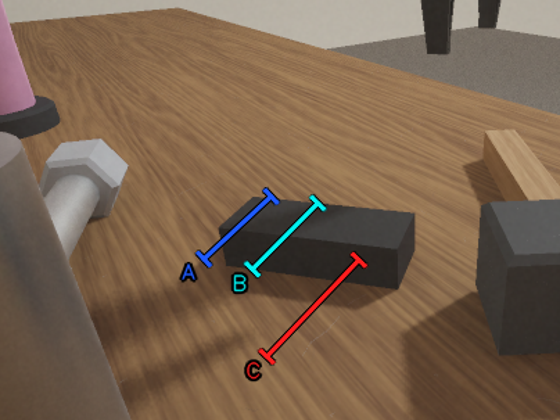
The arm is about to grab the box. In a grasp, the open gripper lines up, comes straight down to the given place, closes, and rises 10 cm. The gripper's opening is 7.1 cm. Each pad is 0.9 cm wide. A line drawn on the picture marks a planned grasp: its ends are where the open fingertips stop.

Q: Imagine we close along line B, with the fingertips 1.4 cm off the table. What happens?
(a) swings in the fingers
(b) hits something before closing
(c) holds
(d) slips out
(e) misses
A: c
